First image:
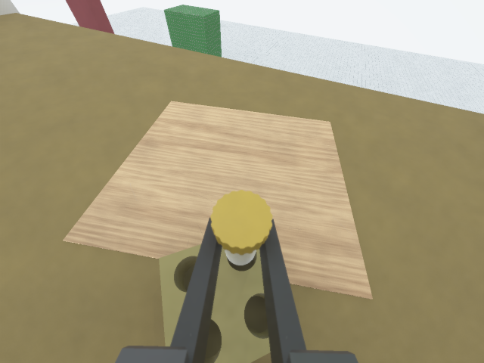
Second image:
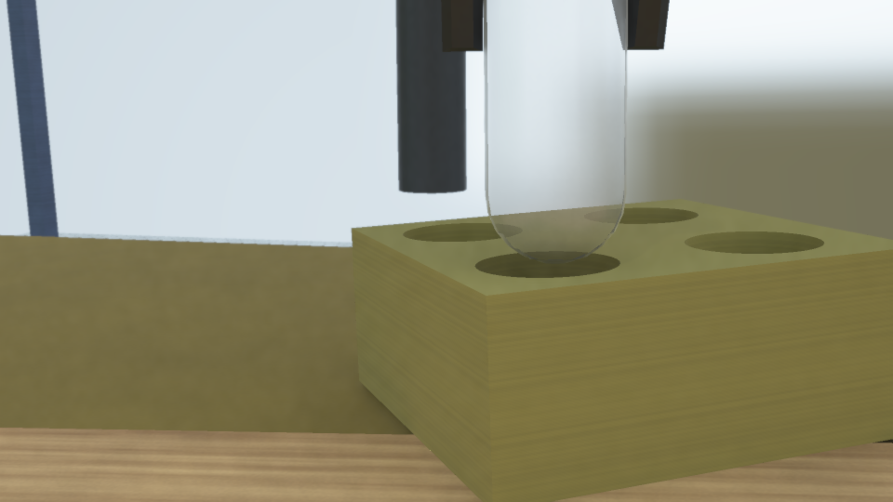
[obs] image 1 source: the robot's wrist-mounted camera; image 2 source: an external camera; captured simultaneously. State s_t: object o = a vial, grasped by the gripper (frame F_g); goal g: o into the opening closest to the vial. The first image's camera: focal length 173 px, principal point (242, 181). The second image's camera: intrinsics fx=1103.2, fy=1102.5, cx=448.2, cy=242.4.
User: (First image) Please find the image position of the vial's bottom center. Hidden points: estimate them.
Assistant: (240, 251)
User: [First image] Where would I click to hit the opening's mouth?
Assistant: (241, 254)
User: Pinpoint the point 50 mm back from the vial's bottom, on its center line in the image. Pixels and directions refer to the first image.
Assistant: (241, 233)
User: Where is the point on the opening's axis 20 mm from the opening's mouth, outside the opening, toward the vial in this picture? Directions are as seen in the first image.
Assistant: (242, 247)
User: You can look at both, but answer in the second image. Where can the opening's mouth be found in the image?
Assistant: (547, 263)
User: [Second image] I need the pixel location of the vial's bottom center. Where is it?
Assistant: (555, 261)
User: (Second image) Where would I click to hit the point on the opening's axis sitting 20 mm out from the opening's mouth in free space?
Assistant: (544, 154)
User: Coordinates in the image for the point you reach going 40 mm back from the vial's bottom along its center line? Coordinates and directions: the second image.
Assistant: (555, 38)
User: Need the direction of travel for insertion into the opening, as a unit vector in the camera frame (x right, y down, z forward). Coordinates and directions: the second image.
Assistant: [0.04, 0.99, 0.16]
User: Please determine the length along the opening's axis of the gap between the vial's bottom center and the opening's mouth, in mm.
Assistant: 0.7 mm
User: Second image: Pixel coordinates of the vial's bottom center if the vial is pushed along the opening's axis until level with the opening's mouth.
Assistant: (555, 265)
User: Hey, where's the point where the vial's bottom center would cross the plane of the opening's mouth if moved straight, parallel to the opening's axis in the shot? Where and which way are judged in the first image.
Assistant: (240, 252)
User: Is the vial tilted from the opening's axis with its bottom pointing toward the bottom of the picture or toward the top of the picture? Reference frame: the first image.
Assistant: Up
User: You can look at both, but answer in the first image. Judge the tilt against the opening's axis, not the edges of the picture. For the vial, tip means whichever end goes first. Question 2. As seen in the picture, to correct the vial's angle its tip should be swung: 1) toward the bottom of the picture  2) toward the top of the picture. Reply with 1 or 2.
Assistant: 1
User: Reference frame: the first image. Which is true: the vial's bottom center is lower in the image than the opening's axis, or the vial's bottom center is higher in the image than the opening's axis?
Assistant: Higher
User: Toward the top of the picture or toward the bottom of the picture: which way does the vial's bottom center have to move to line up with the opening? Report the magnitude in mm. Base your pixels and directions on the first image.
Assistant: Down, 1.9 mm
